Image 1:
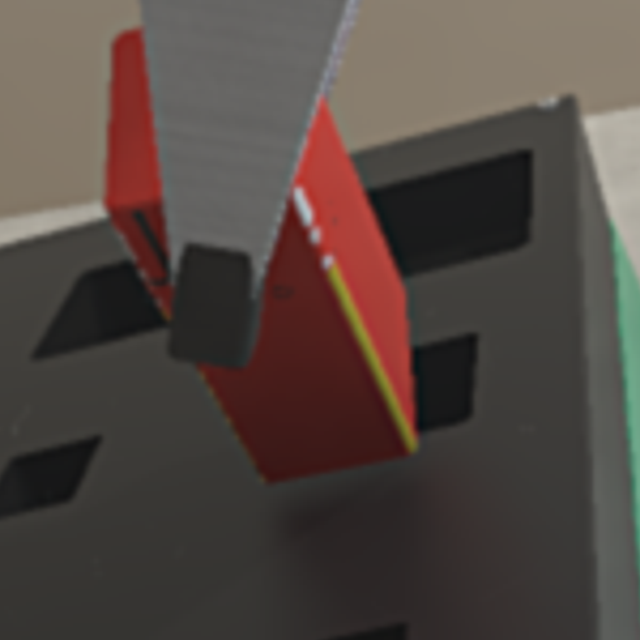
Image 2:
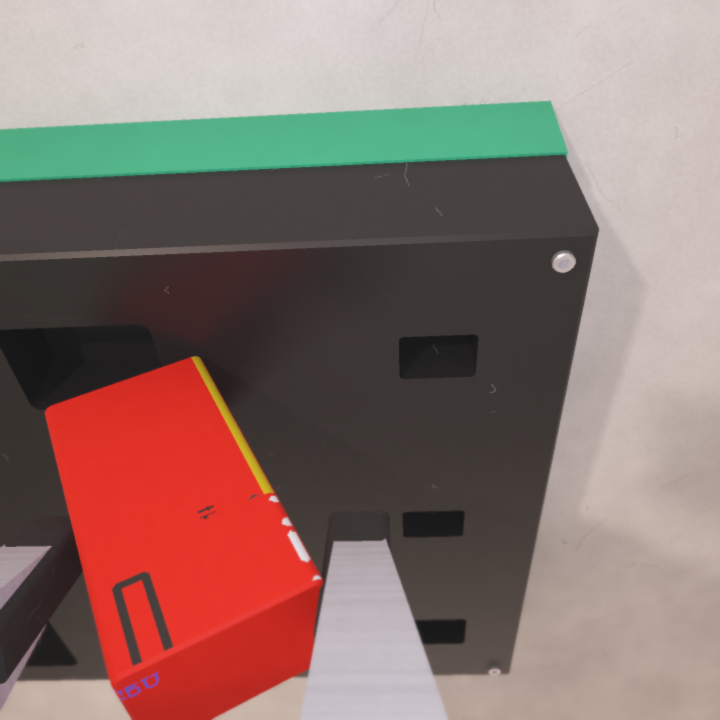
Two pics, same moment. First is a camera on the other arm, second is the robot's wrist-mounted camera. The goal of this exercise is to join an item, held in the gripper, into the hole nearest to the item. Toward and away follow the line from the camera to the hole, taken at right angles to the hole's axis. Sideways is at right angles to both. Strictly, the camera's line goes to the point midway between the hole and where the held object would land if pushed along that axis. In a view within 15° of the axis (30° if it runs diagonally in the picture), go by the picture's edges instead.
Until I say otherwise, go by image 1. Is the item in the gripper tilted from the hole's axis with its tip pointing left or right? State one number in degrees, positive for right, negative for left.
4
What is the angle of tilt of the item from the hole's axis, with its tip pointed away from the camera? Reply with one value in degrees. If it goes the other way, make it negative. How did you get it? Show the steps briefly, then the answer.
If it were straight, the item would be seen about 67° from end-on
It's seen about 40° from end-on
Its back end leans 67 - 40 = 27° towards the camera, so its tip points away from the camera
=> 27
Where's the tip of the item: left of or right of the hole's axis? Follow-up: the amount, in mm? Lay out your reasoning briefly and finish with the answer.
Tip at (335, 384), hole at (401, 391)
Gap along the axis ≈ 8.2 mm
Pushed straight in, it lands at (352, 435)
Its miss has a component of 60.2 px left
Scale that way ≈ 7.06 px/mm
Offset = 60.2 / 7.06 = 8.5 mm
=> left, 8.5 mm
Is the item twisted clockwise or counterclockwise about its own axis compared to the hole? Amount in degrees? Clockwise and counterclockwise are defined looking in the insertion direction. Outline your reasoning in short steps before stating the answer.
Across its tip, its midline runs from (264, 398) to (407, 369)
Matched to the hole, that would run from (264, 399) to (406, 368)
So it's rolled about 0°
=> 0°
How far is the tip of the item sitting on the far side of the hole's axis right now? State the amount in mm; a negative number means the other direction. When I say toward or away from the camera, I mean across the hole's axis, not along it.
-9.1
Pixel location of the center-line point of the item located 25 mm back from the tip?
(280, 271)
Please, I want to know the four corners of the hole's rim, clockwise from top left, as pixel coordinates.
(338, 364), (479, 330), (472, 421), (316, 458)
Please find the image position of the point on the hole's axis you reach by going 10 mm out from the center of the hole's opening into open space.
(381, 330)
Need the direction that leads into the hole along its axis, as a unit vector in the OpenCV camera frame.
[0.28, 0.88, 0.38]
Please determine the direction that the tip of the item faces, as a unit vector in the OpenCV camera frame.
[0.24, 0.59, 0.77]
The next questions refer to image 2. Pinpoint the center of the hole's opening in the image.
(87, 369)
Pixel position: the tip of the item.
(138, 419)
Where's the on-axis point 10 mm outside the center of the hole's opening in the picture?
(71, 405)
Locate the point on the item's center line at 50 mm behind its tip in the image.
(219, 626)
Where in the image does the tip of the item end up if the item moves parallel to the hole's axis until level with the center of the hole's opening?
(148, 390)
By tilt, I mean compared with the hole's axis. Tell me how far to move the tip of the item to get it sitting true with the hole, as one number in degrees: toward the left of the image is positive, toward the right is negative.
-23°
